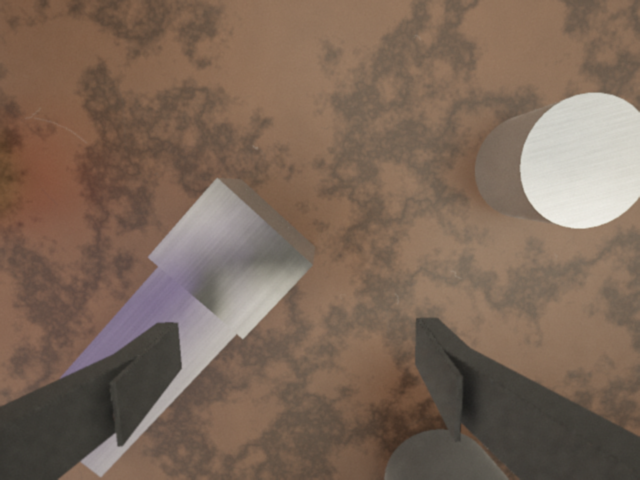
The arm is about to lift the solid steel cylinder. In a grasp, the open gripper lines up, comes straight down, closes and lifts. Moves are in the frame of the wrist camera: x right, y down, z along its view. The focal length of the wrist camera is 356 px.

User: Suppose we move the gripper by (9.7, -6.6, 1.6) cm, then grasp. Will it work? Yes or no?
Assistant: Yes

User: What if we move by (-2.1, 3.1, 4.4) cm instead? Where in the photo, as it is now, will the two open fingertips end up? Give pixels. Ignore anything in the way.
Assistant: (172, 383) and (346, 380)

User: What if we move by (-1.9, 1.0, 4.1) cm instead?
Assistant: (174, 341) and (351, 338)
